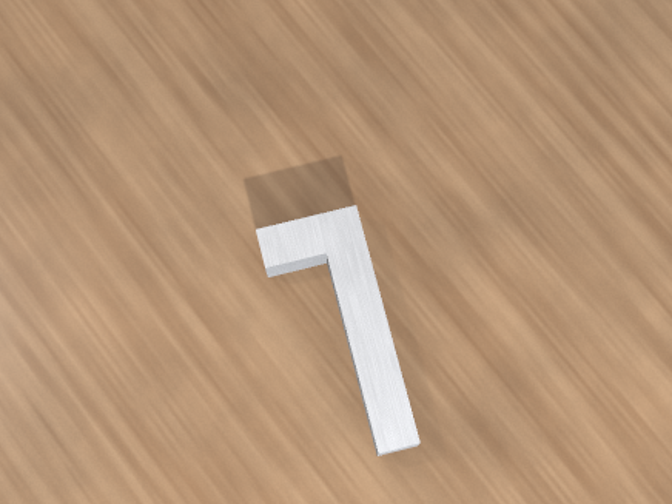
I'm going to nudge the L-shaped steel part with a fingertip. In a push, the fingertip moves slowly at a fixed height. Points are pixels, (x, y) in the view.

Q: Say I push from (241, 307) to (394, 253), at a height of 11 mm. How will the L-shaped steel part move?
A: It slides, and turns clockwise by about 35° (seen from above).

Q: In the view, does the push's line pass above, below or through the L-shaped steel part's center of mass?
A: Above it

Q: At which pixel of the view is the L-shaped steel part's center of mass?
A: (351, 312)

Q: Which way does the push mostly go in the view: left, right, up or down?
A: right
